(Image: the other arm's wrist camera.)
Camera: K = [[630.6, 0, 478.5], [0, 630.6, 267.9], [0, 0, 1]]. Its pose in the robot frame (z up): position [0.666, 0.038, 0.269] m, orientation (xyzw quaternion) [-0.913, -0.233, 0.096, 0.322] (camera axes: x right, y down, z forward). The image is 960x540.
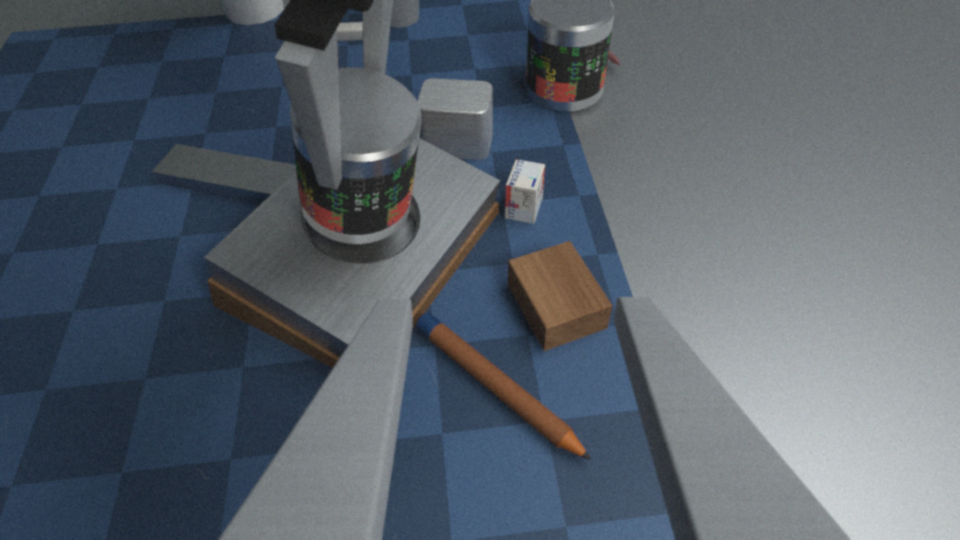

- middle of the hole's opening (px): [361, 215]
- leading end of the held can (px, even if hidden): [356, 201]
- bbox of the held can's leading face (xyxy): [304, 162, 406, 242]
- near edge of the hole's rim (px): [362, 260]
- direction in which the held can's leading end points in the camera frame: [-0.17, 0.53, 0.83]
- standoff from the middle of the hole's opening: 8.6 mm
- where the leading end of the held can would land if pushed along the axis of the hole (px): [356, 211]
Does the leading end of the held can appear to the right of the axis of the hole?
no
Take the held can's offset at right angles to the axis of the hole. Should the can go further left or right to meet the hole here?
right
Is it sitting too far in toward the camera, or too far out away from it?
Too far out away from it
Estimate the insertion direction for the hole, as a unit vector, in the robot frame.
[-0.19, 0.00, -0.98]
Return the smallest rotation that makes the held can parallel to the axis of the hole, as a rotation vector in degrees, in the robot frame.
[-1, -2, 0]
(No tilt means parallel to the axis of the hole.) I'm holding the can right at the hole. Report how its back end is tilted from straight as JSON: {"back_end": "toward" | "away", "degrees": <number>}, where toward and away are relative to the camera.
{"back_end": "toward", "degrees": 2}
